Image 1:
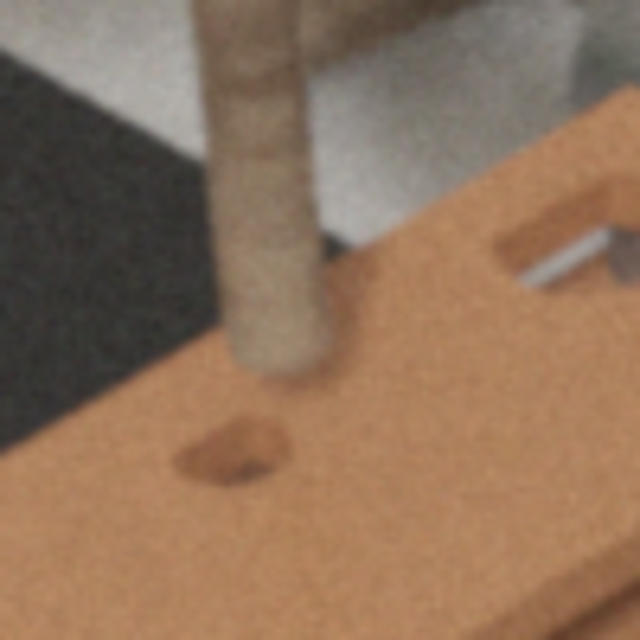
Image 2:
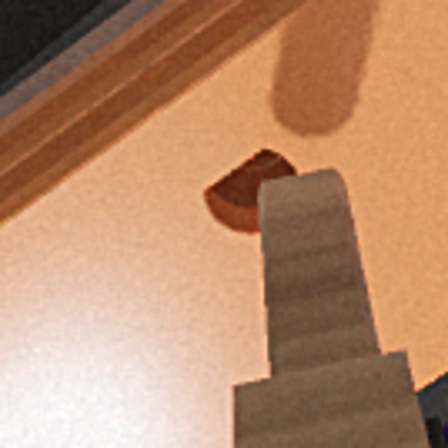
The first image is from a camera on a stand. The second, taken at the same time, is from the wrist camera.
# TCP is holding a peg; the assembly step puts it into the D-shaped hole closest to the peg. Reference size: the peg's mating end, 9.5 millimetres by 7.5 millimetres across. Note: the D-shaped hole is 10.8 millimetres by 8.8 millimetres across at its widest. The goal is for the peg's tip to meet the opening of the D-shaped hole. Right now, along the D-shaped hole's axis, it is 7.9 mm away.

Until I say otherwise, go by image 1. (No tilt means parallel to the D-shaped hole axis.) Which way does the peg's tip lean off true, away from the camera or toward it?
Toward
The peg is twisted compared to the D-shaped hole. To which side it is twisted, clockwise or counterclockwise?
Clockwise
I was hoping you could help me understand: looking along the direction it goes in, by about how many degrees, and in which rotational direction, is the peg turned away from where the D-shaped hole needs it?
26° clockwise
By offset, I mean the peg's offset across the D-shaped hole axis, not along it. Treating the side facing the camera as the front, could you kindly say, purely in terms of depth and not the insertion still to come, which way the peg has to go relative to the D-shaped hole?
Toward the front
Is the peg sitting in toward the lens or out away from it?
out
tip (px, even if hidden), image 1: (279, 349)
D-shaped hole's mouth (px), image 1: (232, 447)
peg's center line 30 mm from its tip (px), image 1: (250, 67)
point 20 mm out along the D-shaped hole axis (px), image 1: (212, 272)
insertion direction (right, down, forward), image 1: [0.10, 0.67, 0.73]
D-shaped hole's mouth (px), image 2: (252, 190)
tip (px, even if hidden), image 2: (302, 194)
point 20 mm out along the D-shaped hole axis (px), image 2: (257, 283)
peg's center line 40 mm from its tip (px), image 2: (330, 399)
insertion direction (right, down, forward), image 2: [-0.07, -0.36, 0.93]
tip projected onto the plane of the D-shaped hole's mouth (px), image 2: (298, 161)
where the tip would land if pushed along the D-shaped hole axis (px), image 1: (286, 417)
